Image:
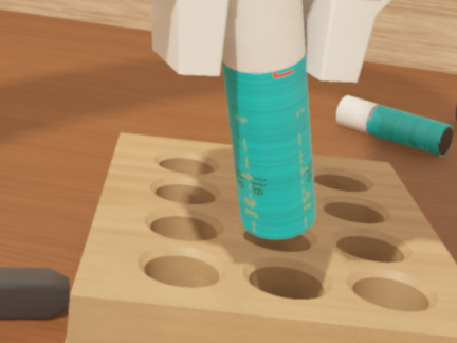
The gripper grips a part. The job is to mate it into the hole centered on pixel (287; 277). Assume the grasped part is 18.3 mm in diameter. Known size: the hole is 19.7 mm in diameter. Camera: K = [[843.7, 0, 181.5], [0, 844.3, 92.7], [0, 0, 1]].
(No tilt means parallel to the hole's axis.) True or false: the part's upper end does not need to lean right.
false
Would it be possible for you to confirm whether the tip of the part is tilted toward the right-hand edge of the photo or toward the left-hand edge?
It is tilted toward the right-hand edge.
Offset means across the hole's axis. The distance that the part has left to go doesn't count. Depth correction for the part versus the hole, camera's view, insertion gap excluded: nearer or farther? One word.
farther
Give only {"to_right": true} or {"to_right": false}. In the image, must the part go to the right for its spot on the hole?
{"to_right": true}
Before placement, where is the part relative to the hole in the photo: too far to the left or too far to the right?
It's too far to the left.
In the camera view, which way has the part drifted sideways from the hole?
To the left
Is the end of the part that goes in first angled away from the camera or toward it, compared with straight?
away
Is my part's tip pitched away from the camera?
Yes.
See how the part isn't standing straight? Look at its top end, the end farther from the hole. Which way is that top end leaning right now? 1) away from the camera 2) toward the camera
2
